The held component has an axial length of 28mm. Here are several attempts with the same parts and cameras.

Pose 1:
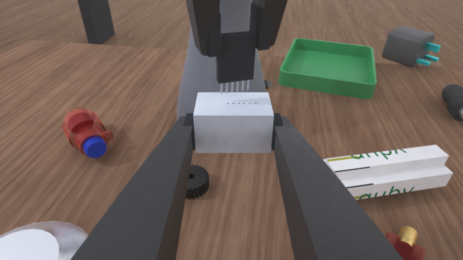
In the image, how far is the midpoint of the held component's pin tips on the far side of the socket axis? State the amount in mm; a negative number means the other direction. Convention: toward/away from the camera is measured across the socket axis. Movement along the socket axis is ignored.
3.9
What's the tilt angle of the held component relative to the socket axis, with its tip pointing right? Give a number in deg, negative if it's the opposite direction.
-1
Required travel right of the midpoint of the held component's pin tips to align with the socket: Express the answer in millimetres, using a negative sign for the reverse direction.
3.3
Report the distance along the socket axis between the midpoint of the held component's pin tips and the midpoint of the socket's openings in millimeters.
3.9 mm

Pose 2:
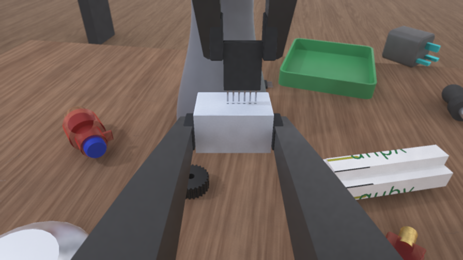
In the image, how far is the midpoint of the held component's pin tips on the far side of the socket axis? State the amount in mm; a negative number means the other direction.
0.0
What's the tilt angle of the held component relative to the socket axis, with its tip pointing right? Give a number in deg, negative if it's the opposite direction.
0
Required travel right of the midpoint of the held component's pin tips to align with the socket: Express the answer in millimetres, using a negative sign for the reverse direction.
0.0
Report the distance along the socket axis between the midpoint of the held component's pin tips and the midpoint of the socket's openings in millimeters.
1.0 mm

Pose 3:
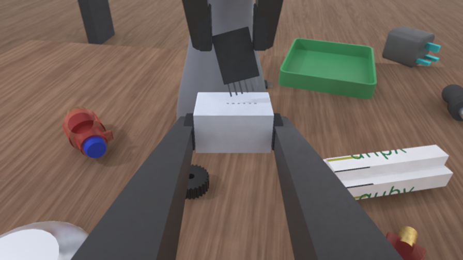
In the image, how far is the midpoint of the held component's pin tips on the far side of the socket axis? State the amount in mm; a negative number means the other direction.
0.9
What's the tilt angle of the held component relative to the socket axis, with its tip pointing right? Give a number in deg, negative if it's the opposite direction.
15
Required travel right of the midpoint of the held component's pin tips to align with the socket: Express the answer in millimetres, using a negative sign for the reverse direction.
-1.4
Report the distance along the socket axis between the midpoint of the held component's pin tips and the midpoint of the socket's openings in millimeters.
4.7 mm

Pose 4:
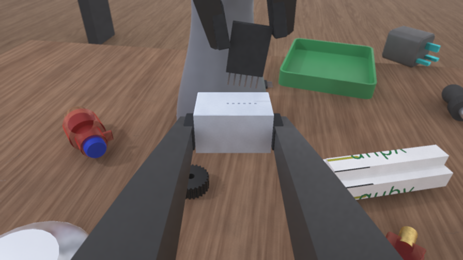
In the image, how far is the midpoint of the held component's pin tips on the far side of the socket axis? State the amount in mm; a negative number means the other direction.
2.0
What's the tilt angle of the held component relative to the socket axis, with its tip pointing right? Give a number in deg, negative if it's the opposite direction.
-8
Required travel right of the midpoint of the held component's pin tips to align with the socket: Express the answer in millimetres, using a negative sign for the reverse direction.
0.0
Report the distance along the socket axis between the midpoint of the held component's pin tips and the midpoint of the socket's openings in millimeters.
7.6 mm

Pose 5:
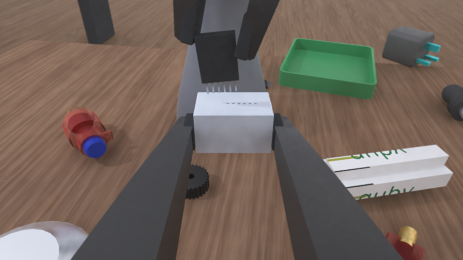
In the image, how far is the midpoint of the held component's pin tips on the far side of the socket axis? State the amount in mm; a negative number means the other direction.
0.5
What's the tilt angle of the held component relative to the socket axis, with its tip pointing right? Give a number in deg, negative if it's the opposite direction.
5
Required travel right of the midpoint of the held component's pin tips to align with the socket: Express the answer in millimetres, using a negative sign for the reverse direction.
8.9
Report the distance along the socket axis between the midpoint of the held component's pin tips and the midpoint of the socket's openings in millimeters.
5.3 mm

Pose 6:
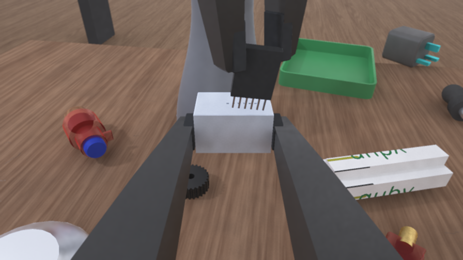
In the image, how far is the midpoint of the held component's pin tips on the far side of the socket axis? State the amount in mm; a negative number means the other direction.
-13.5
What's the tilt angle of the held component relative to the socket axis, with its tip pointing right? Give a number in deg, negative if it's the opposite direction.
-8
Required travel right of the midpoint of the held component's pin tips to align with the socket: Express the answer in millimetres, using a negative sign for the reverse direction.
-2.7
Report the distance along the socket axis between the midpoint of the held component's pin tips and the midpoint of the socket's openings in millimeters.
4.6 mm

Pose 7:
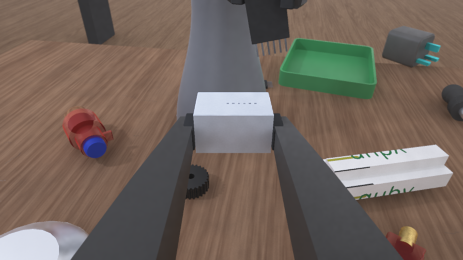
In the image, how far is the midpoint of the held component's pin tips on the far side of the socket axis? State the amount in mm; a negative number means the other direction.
8.4
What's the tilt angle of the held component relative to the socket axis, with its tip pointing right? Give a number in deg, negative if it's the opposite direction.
11
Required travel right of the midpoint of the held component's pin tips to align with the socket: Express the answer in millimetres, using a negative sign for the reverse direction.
-12.6
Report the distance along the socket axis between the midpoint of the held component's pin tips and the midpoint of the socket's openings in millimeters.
20.8 mm

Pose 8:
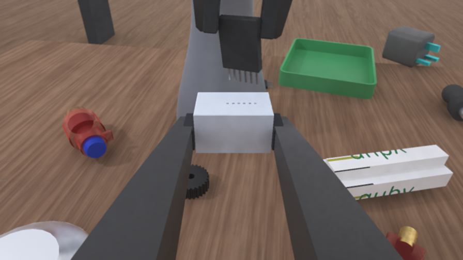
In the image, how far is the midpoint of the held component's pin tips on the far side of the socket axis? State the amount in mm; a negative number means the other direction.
-3.8
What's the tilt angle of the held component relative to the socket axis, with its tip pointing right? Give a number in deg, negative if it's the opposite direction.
5
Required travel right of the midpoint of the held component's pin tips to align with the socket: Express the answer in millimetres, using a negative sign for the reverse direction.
-0.6
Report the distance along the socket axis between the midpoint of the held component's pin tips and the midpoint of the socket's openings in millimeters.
12.3 mm
